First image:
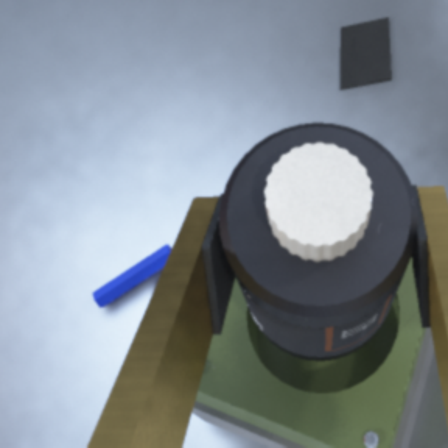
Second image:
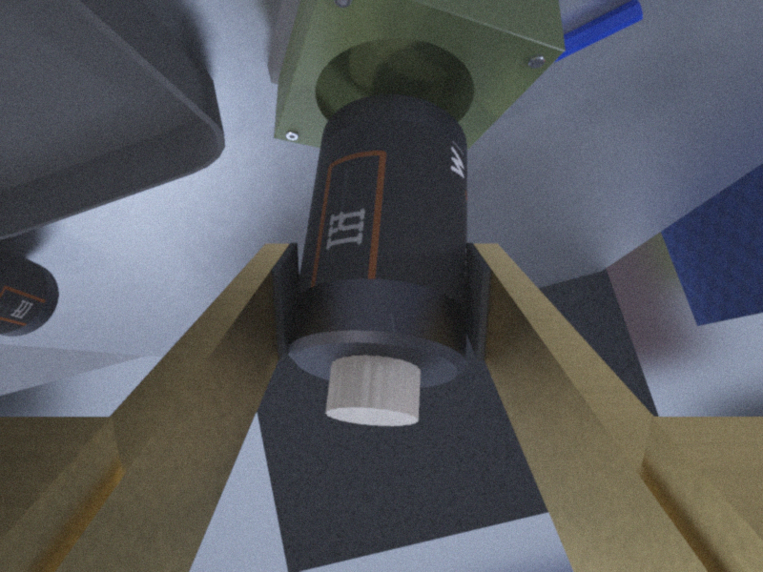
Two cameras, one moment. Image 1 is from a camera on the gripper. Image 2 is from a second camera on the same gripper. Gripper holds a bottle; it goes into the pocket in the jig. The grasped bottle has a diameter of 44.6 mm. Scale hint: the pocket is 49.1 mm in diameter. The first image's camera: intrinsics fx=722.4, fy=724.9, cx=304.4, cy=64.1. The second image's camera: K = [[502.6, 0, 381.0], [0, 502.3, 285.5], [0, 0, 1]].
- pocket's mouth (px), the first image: [322, 310]
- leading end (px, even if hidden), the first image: [319, 284]
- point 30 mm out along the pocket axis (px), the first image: [315, 277]
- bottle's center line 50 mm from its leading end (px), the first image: [318, 238]
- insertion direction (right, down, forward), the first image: [0.09, 0.59, 0.80]
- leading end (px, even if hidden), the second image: [394, 144]
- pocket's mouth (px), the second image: [394, 99]
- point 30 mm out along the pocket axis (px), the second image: [394, 184]
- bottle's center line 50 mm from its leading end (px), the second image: [382, 291]
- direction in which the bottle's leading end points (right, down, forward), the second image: [0.08, -0.90, 0.42]
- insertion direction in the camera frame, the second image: [0.00, -0.95, 0.31]
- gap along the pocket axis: 13.9 mm
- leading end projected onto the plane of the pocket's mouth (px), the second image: [394, 106]
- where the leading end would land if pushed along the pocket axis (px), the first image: [322, 299]
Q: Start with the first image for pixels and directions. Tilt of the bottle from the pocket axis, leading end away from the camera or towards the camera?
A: away
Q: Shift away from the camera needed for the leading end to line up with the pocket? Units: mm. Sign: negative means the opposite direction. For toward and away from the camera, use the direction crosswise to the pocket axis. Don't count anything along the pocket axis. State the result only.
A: -3.6
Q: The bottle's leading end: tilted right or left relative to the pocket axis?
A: left
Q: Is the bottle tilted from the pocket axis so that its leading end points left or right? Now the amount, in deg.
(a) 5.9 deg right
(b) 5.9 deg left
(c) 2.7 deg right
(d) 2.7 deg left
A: d
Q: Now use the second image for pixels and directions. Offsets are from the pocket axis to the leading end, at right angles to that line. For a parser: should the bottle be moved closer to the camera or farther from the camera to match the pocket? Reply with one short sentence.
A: It should be moved closer to the camera.
